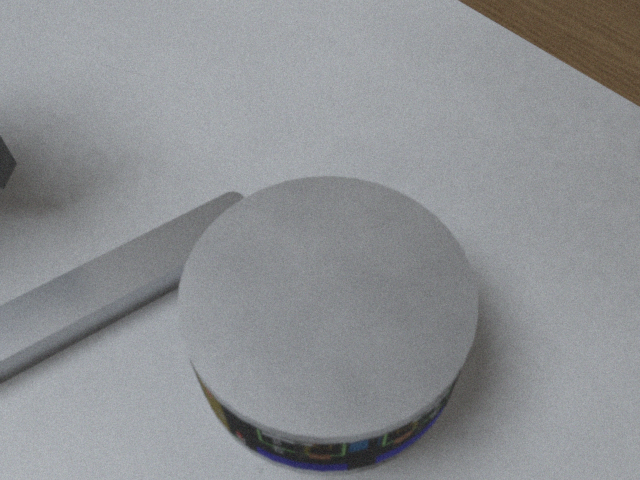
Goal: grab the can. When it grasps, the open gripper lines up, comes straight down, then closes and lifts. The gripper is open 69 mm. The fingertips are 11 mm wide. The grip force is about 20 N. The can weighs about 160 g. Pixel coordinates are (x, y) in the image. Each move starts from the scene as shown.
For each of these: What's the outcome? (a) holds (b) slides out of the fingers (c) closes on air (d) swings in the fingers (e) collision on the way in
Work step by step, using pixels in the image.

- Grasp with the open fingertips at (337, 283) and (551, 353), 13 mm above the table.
Way in: a finger hits the can at (332, 258).
Answer: e

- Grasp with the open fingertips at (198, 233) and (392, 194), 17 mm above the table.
Way in: clear.
The fingers overlap it by 18 mm from their tips.
They meet a corner or a slope.
That's too steep for friction to hold.
Answer: b
